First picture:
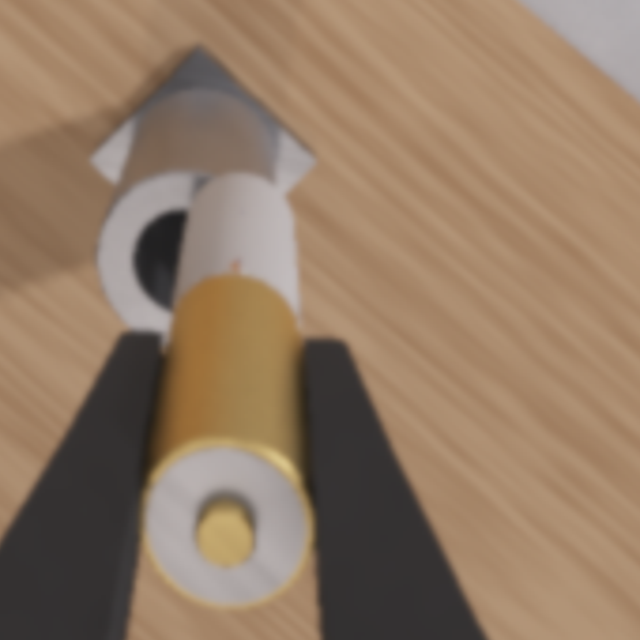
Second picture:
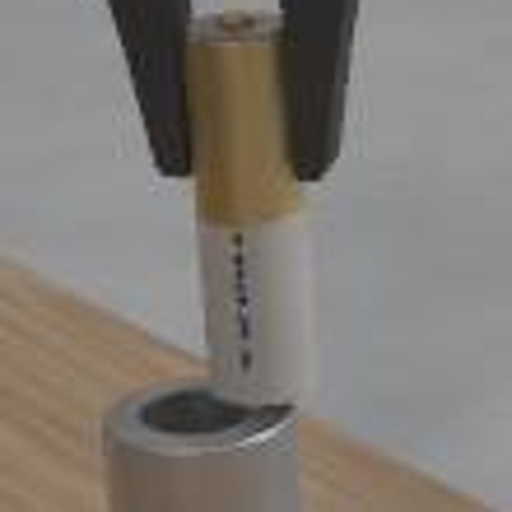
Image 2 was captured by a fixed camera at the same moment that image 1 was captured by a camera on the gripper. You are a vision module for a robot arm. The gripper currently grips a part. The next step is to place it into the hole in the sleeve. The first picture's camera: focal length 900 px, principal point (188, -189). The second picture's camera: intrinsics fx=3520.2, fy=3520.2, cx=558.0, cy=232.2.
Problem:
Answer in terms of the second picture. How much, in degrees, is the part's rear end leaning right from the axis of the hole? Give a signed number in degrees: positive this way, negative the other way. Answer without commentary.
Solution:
0
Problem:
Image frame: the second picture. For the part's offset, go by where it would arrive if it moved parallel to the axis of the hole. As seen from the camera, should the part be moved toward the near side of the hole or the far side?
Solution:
near
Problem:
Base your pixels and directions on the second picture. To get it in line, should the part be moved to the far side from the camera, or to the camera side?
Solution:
To the camera side, 3.6 mm.
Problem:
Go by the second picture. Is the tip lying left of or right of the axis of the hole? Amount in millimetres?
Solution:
right, 9.0 mm
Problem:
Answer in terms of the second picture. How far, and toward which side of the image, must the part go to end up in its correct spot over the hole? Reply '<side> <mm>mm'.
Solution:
left 9.0mm
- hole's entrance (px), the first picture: (186, 262)
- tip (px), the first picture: (240, 223)
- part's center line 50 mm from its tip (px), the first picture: (225, 526)
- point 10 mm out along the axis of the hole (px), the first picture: (180, 304)
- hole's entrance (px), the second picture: (197, 411)
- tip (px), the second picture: (264, 387)
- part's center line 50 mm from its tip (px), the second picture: (236, 24)
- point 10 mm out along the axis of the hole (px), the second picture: (191, 341)
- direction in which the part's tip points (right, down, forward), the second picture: [0.04, 0.94, 0.34]
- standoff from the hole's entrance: 1.1 mm
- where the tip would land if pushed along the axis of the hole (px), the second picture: (264, 395)
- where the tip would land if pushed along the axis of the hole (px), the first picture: (240, 219)
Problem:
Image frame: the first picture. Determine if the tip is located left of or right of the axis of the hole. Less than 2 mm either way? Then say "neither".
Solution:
right
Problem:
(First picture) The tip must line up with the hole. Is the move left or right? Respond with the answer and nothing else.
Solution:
left
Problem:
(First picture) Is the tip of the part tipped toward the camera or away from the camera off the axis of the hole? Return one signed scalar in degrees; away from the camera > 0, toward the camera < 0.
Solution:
1
